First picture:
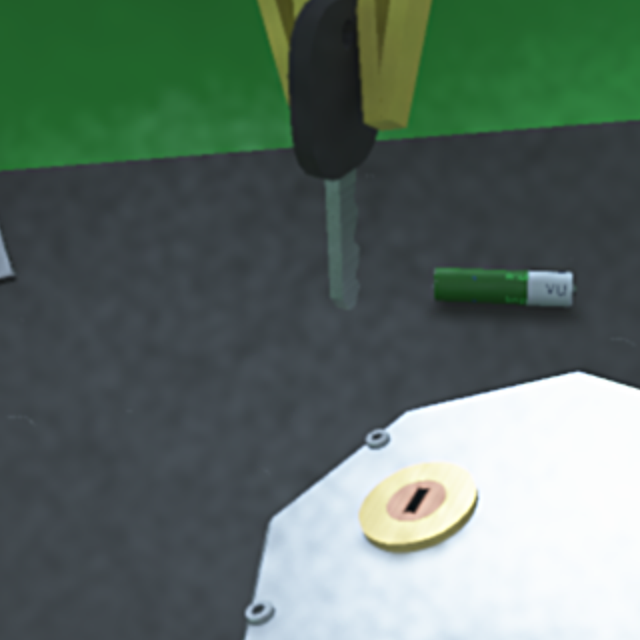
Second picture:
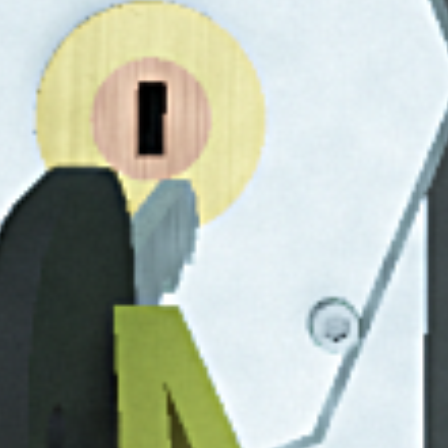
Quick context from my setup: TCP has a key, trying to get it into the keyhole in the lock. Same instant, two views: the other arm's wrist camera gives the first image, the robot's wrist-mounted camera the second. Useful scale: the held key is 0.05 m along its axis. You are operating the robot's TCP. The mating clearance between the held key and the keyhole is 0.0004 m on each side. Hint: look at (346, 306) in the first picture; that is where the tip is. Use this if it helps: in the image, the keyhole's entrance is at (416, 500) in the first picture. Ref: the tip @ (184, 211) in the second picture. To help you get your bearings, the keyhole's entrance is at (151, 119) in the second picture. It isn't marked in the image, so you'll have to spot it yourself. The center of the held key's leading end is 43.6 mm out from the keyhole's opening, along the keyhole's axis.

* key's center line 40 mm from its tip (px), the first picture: (338, 64)
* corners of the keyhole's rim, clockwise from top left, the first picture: (417, 487), (431, 488), (415, 513), (401, 513)
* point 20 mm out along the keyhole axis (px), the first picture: (383, 422)
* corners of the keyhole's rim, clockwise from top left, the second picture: (137, 81), (166, 82), (164, 157), (135, 156)
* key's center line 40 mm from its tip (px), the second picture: (49, 406)
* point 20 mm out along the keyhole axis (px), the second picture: (165, 141)
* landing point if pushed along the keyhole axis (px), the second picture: (149, 147)
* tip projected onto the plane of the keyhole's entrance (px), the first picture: (422, 491)
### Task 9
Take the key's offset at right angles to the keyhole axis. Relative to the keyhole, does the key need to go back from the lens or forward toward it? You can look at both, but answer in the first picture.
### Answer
Forward toward the lens, 2.2 mm.
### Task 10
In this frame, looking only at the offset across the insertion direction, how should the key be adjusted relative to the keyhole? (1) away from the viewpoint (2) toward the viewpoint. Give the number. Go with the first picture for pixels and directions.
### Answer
2
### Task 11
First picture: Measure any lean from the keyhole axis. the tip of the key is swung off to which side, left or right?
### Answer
left
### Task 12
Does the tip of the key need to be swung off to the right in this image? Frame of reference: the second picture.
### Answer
No.
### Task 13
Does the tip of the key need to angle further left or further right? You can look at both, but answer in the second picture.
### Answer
Further left
